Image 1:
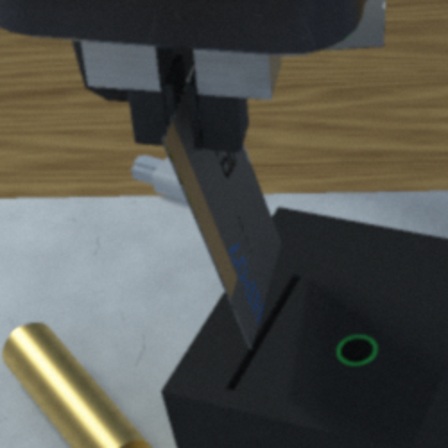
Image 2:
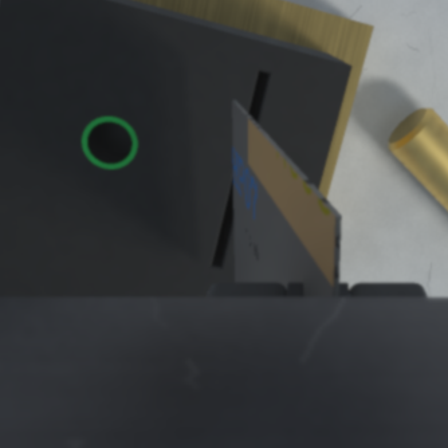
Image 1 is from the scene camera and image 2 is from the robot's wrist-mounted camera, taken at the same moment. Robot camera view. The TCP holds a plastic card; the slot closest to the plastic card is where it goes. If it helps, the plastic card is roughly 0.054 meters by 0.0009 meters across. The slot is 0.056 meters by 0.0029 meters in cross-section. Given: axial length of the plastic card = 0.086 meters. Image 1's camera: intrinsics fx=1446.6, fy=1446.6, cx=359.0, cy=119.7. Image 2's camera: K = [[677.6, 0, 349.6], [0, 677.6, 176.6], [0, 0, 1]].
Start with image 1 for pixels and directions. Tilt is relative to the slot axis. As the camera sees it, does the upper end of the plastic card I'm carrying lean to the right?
No
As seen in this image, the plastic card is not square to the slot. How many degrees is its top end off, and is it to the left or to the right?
8 degrees, to the left
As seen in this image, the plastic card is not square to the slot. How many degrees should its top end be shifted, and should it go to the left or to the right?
8 degrees, to the right
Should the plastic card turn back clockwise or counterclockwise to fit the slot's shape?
clockwise
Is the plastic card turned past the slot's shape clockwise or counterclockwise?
counterclockwise
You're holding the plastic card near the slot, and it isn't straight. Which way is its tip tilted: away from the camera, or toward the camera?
toward
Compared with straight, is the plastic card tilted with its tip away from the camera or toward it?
It's tilted with its tip toward the camera.
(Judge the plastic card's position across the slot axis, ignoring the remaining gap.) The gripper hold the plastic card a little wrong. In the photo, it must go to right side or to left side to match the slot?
Left side
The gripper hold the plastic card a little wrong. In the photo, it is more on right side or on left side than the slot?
Right side
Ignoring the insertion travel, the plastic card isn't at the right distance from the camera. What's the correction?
Bring it closer to the camera.
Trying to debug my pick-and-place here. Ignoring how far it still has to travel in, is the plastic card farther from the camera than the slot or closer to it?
Farther
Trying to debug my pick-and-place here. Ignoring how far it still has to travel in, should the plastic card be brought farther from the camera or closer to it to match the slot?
Closer
